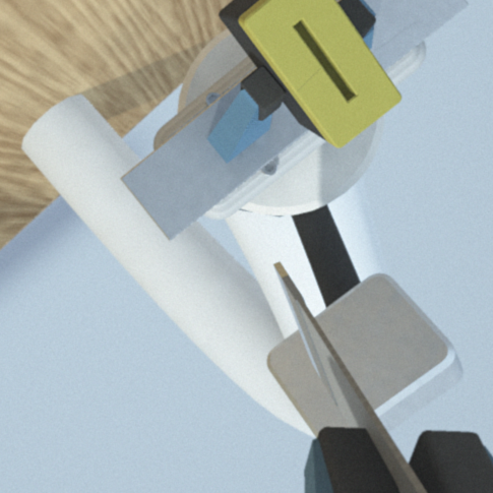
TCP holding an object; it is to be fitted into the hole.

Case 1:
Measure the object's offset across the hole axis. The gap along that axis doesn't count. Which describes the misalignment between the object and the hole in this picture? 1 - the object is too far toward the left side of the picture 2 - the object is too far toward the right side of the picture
1

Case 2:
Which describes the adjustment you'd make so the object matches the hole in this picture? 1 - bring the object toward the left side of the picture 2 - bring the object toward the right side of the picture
2

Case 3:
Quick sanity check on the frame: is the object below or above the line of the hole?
Below

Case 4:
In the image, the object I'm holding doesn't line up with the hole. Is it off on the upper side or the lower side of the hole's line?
lower

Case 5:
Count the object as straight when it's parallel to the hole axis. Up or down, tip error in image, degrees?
Up 4°

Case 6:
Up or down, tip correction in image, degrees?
Down 4°

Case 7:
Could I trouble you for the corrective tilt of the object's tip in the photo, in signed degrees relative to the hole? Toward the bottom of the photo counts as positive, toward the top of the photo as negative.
+4°

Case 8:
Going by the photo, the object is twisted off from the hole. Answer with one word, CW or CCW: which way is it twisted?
CW
